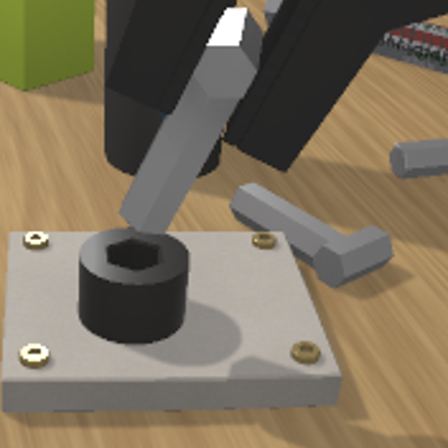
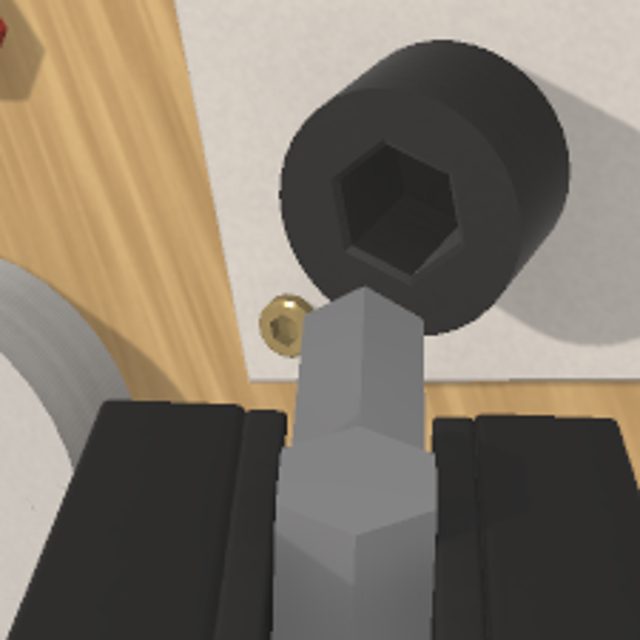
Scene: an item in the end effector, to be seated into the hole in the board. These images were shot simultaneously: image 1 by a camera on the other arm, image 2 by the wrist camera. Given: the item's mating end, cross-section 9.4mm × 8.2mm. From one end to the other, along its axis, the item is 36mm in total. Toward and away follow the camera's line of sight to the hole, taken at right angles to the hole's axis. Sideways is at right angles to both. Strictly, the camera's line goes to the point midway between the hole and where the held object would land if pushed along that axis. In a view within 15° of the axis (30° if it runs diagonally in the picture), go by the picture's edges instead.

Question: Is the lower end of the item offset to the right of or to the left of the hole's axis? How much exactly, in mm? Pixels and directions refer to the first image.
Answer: Right, 1 mm

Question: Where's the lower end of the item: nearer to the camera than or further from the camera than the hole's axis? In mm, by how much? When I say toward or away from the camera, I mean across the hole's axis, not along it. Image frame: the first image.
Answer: Nearer, 6 mm

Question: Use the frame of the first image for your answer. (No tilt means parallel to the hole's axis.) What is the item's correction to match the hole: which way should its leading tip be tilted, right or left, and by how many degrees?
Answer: Right, 21 degrees

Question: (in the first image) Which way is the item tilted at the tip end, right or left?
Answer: Left

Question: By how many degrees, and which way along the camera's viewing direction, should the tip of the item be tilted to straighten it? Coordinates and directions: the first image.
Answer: 7° toward the camera

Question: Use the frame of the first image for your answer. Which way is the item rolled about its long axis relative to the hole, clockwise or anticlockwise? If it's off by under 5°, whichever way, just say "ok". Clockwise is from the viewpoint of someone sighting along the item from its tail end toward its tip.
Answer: Clockwise

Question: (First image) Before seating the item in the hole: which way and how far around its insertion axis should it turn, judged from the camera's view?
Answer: counterclockwise 14°
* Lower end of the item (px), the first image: (142, 218)
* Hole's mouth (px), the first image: (134, 254)
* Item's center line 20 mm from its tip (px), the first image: (194, 121)
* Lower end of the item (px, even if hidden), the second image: (362, 343)
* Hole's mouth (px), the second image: (397, 213)
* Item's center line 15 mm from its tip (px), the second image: (357, 473)
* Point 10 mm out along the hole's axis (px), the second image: (343, 265)
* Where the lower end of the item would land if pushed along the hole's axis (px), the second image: (415, 284)
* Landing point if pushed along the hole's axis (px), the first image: (139, 271)
